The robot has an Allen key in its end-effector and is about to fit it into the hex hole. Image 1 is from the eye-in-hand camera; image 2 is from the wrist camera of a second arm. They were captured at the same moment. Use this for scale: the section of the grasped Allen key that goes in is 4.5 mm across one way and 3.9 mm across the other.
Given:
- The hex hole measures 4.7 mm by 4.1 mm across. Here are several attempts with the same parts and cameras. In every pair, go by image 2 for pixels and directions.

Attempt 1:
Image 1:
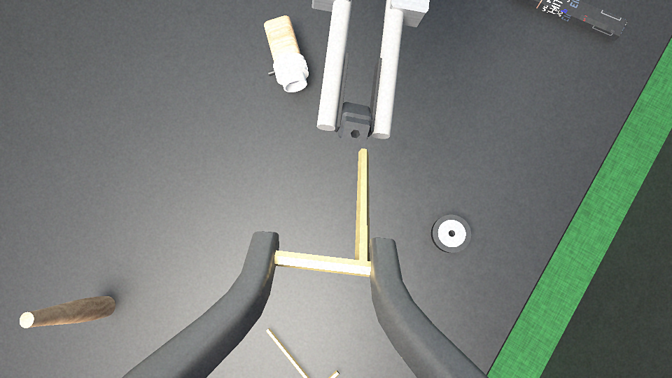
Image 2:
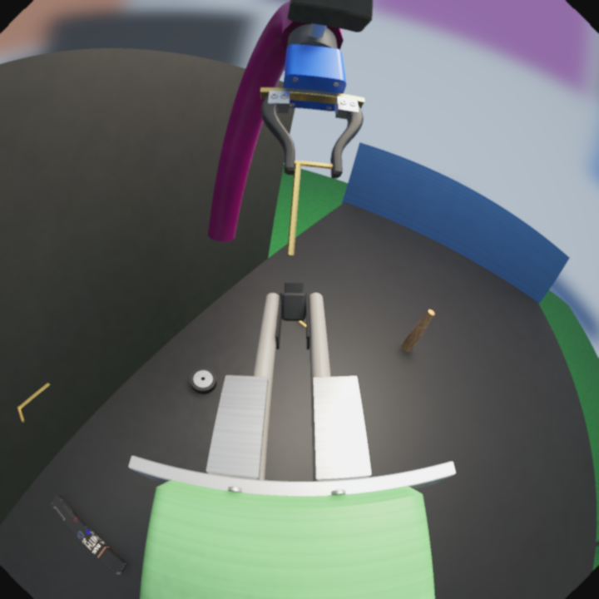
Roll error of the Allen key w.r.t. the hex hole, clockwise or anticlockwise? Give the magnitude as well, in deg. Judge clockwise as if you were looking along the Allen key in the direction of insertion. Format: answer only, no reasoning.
6° anticlockwise

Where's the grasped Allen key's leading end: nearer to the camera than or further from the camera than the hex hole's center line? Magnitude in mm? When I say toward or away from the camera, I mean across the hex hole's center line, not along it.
0.4 mm further

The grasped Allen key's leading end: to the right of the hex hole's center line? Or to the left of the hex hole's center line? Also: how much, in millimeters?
3.2 mm left

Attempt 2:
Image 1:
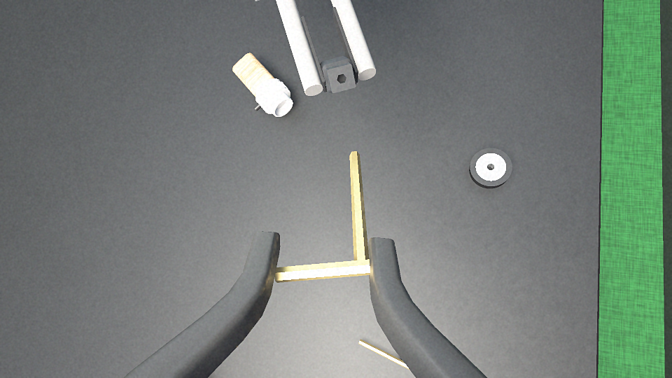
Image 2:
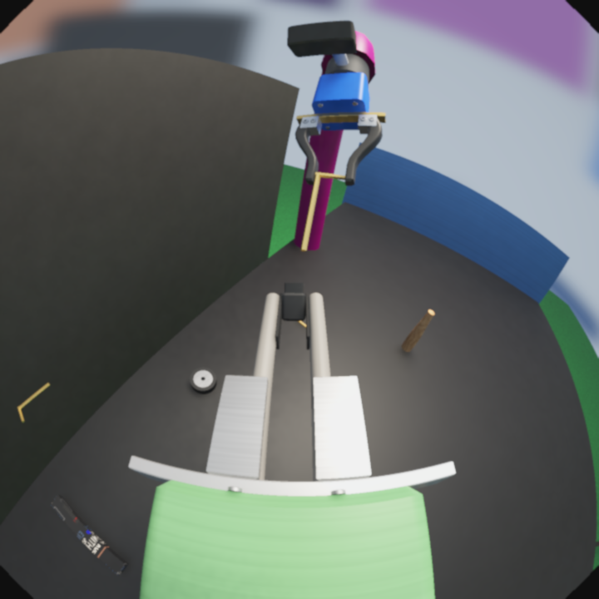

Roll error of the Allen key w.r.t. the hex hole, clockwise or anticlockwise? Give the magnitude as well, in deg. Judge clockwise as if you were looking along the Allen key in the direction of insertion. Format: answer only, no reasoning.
6° clockwise

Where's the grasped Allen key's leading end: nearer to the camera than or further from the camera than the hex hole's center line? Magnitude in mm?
28.3 mm further

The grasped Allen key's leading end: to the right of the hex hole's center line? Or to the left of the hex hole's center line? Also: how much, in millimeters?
5.8 mm right

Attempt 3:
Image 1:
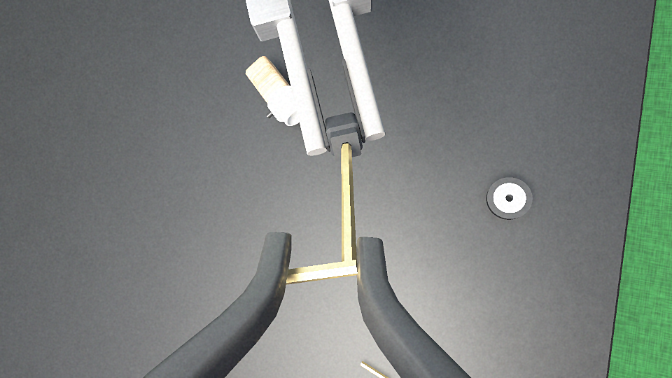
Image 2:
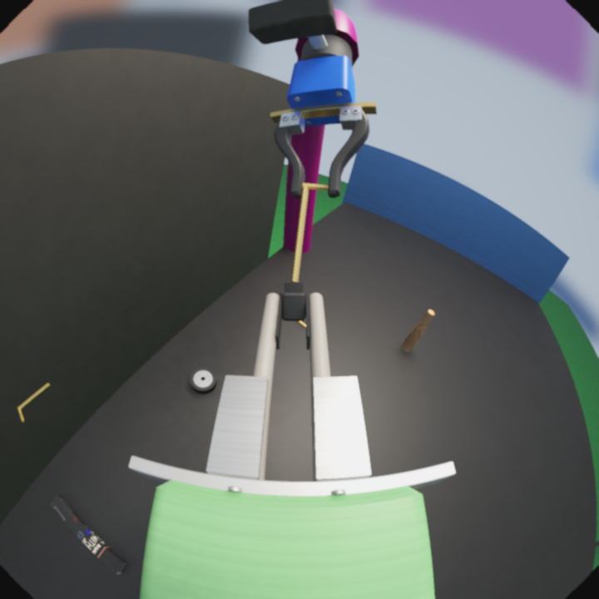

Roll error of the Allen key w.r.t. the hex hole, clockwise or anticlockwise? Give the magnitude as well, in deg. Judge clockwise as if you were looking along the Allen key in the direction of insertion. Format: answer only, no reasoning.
0°

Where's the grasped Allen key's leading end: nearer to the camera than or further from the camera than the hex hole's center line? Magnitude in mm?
0.0 mm

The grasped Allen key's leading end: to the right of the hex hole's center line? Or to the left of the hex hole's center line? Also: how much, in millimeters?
0.0 mm

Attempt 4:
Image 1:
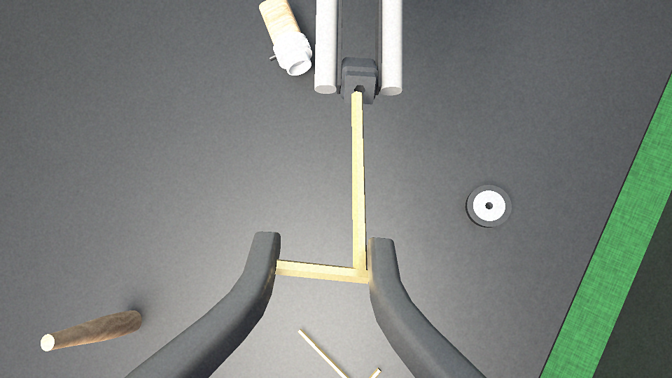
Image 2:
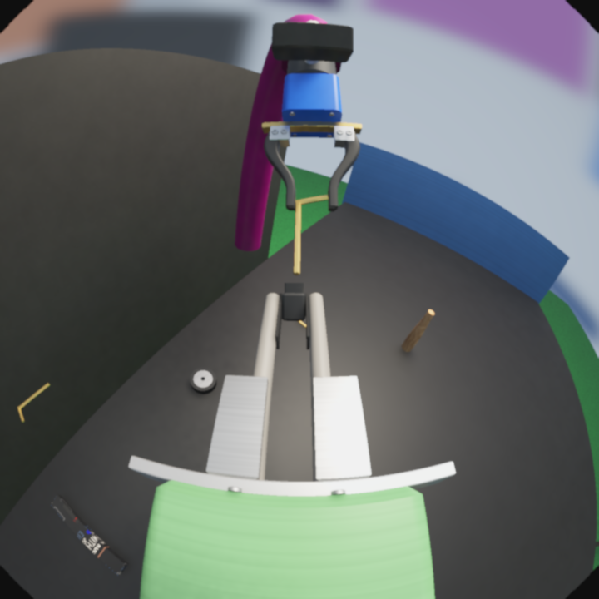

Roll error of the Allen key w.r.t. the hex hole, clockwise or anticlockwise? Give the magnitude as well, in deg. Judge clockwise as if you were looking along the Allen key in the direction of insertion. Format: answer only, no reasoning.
13° clockwise

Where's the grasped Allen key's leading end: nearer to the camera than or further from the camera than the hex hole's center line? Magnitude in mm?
0.2 mm nearer

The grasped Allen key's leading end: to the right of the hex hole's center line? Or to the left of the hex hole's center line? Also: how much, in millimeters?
1.2 mm right
